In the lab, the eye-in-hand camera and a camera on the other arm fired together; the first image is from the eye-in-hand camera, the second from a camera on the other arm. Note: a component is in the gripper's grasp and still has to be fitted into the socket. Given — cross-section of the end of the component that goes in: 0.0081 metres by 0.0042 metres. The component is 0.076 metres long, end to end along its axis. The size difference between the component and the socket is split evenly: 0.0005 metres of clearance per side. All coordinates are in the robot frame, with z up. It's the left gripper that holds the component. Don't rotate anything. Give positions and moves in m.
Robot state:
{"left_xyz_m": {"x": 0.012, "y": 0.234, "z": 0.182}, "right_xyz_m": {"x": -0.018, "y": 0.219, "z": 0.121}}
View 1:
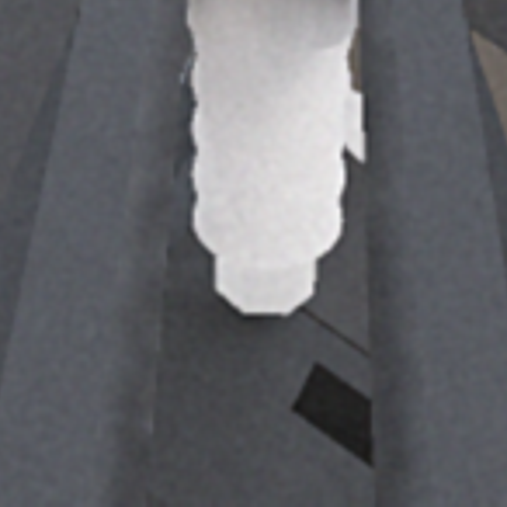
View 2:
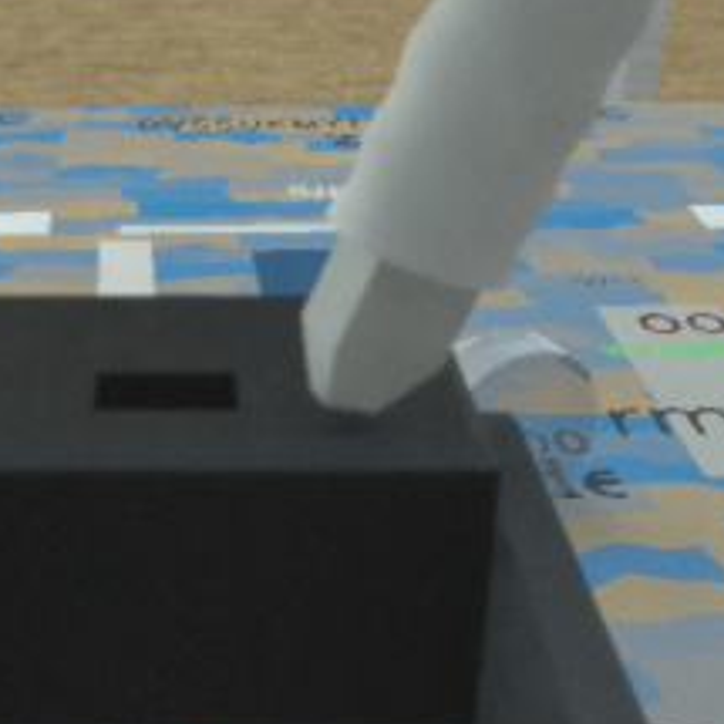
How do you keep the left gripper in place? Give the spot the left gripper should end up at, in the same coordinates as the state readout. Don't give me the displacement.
{"x": 0.012, "y": 0.234, "z": 0.182}
